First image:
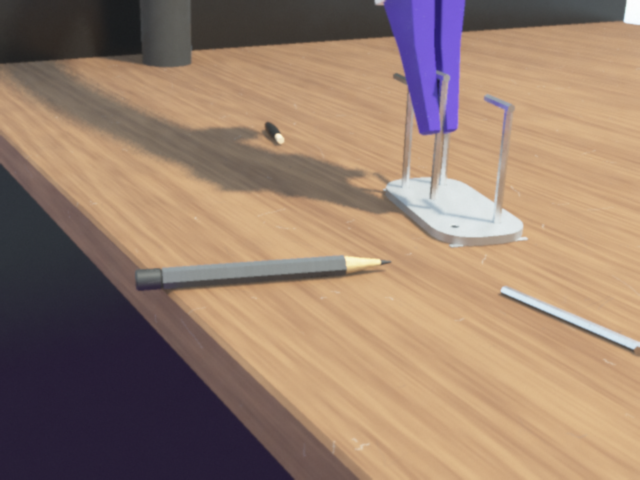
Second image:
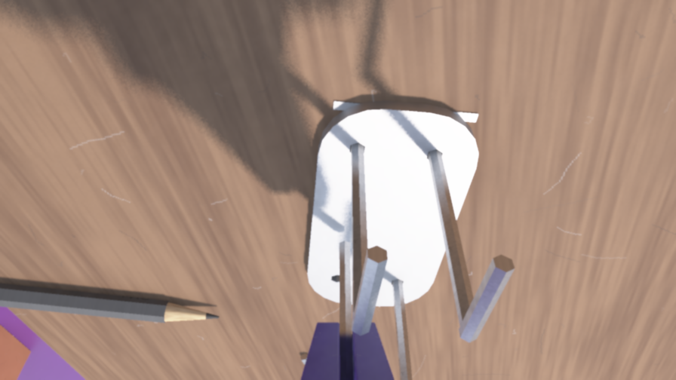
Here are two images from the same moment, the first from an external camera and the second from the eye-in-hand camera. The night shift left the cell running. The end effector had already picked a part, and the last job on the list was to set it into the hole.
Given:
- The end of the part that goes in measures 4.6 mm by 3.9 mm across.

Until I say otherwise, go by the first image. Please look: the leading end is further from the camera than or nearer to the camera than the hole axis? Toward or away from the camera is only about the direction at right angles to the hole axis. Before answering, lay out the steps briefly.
The first image: leading end at x=433, y=199, hole at x=454, y=226
The second image: leading end at x=344, y=244, hole at x=337, y=278
Let g be the gap along the axis, d the offset away from the first image's camera, and s the offset to the right in the first image
s ≈ -12.9 mm
In the first image it looks 14.2 mm out along the axis: 0.94 g + 0.35 d + 0.01 s = 14.2
In the second image it looks -12.7 mm out along the axis: 0.8 g - 0.51 d + 0.32 s = -12.7
Solving: g = 5.7 mm, d = 25.7 mm
Answer: further
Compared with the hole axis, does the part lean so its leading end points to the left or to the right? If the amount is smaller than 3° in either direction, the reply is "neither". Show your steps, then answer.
Leading end at x=433, y=199
50 mm back along its center line: x=441, y=112
If it were straight, that would be at x=440, y=112
The difference has a component of 1.1 px to the right
At about 1.85 px/mm, that's 1.1 / 1.85 = 0.6 mm
Its tail end leans asin(0.6 / 50) = 1° that way, so its leading end points to the left
Answer: neither
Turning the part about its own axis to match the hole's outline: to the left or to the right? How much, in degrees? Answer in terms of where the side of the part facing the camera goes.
Hard to tell from this view: somewhere between 24° left and 5° right. I'd look again from closer, or from another side.
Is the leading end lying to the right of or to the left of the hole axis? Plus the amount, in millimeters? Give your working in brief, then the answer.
Leading end at x=433, y=199, hole at x=454, y=226
Gap along the axis ≈ 5.7 mm
Pushed straight in, it lands at x=432, y=208
Its miss has a component of 23.5 px to the left
Scale that way ≈ 1.82 px/mm
Offset = 23.5 / 1.82 = 12.9 mm
Answer: left, 12.9 mm
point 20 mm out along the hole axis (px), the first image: x=457, y=191
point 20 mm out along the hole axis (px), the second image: x=336, y=320
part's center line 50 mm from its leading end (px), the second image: x=346, y=372
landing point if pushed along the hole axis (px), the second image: x=344, y=232
